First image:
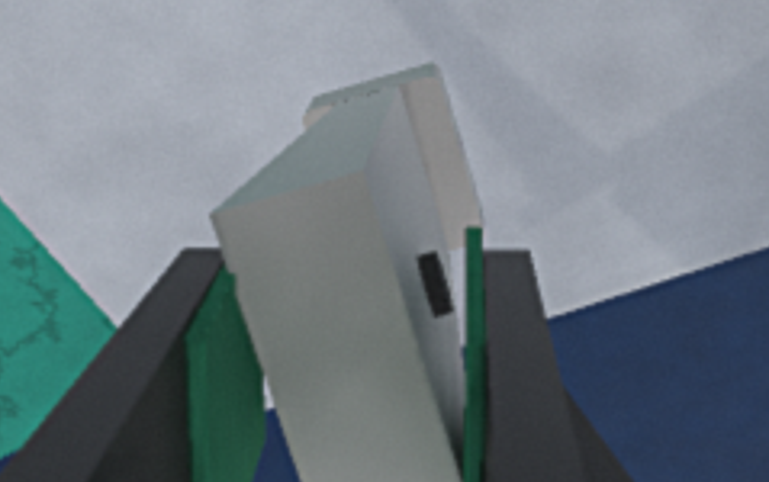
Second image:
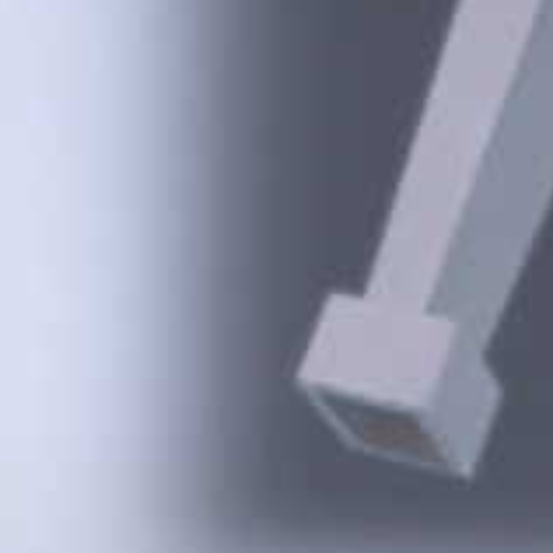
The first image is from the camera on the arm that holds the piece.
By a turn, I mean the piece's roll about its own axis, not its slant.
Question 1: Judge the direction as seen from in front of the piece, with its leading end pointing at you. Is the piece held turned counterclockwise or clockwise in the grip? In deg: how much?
17° clockwise
